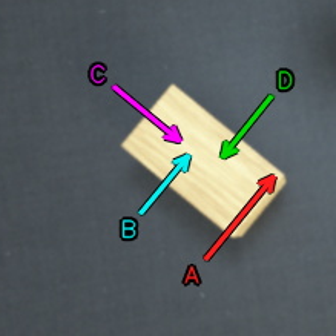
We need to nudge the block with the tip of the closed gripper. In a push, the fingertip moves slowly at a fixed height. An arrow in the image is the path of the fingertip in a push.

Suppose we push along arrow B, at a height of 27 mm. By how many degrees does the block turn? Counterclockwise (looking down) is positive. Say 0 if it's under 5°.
-36
